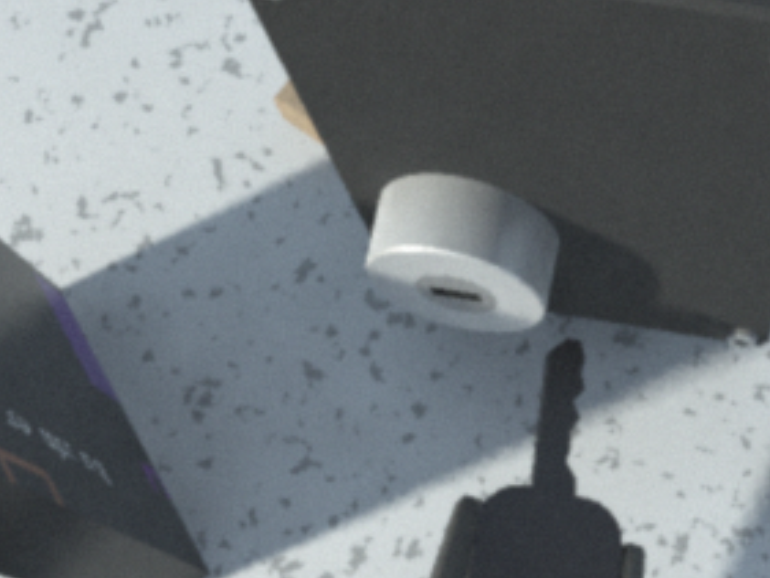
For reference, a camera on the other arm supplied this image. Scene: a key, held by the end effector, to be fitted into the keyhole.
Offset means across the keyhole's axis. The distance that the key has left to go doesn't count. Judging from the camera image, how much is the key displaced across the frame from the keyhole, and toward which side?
21.1 mm toward the right
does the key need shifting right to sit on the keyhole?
no
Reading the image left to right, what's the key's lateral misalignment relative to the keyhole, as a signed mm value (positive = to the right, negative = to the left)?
+21.1 mm
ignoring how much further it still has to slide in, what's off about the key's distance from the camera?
it's too far
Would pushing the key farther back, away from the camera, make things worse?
Yes
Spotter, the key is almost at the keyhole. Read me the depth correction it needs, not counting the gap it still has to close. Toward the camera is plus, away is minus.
+4.5 mm
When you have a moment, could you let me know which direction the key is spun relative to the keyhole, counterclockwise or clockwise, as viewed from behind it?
Clockwise
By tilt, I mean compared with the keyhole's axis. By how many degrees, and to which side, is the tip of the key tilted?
4° to the left
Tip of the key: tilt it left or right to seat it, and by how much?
Right by 4°
